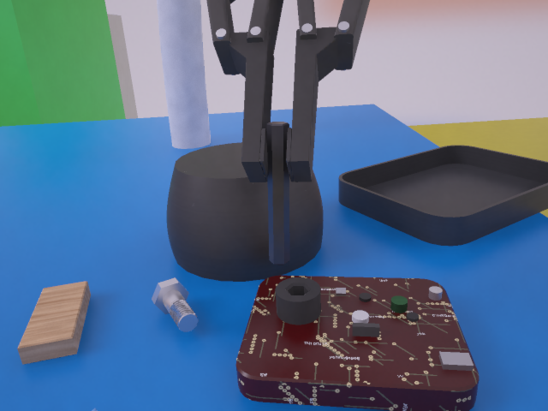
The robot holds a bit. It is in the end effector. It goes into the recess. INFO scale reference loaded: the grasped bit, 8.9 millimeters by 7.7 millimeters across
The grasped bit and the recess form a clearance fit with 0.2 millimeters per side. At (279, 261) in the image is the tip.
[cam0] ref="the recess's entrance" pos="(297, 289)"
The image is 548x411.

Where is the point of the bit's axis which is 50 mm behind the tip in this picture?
(278, 147)
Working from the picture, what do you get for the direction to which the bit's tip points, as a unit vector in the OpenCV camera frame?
[0.01, 0.95, 0.32]
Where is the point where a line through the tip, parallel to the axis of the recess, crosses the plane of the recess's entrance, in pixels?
(280, 288)
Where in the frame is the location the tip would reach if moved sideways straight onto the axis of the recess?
(296, 261)
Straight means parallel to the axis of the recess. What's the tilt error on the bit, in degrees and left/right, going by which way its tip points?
2° left
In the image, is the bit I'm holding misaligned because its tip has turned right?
No
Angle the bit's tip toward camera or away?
away
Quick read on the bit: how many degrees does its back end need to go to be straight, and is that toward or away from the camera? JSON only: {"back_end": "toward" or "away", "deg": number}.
{"back_end": "toward", "deg": 3}
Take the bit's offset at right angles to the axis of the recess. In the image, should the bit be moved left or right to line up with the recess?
Right
